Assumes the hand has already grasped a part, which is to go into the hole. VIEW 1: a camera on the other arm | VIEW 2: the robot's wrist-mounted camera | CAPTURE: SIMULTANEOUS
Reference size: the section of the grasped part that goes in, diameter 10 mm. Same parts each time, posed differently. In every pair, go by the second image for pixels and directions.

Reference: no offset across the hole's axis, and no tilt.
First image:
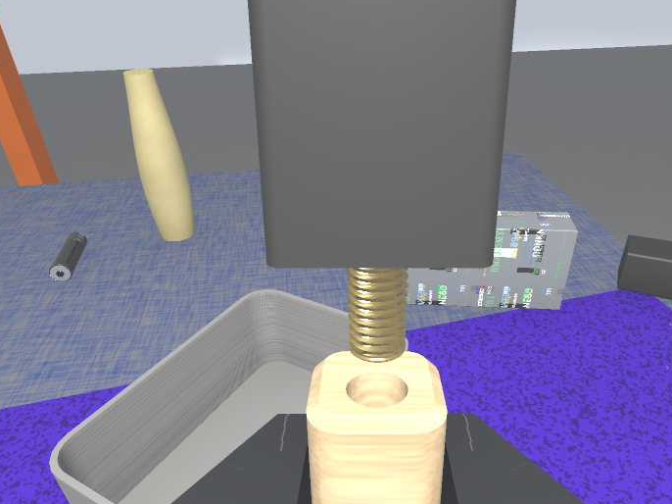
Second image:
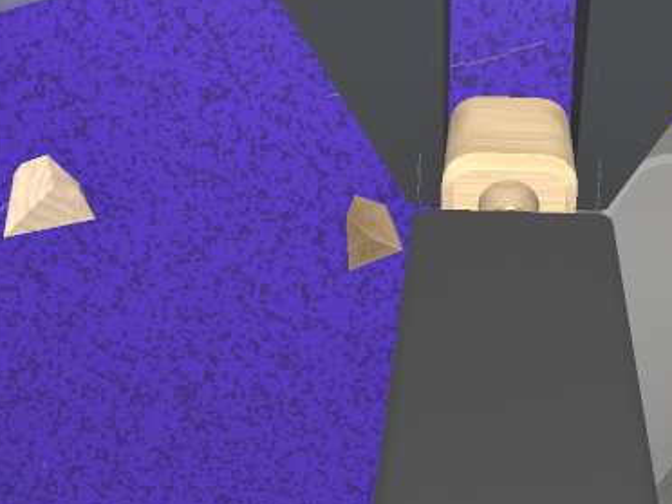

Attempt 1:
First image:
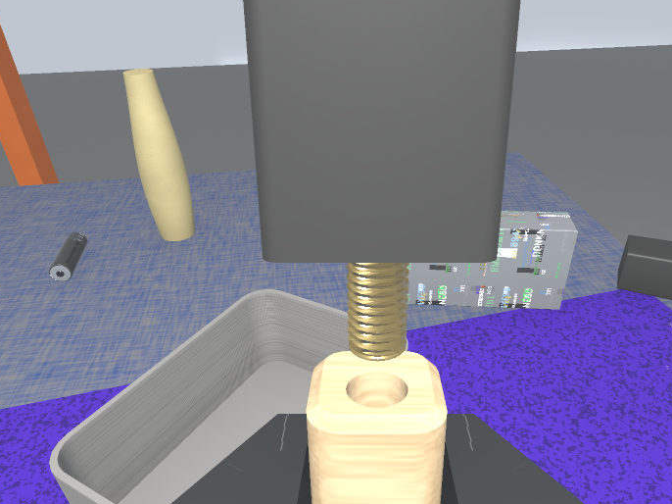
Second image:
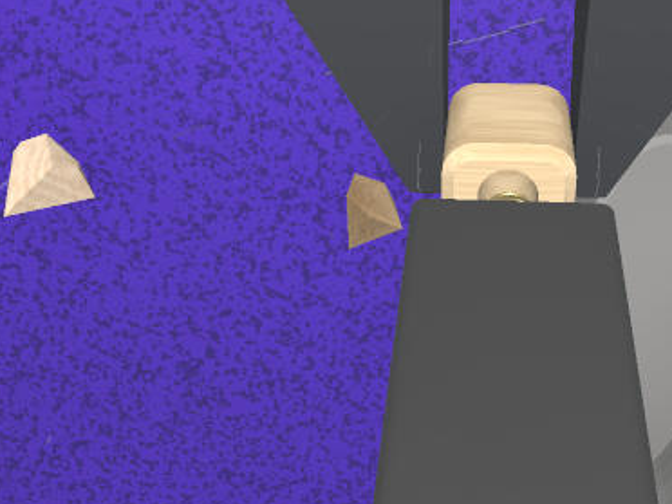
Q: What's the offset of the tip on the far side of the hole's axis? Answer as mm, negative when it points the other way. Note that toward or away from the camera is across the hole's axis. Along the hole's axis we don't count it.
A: -1.9
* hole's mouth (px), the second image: [508, 196]
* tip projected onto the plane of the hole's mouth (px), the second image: [508, 187]
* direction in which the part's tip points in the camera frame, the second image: [0.01, -0.59, 0.80]
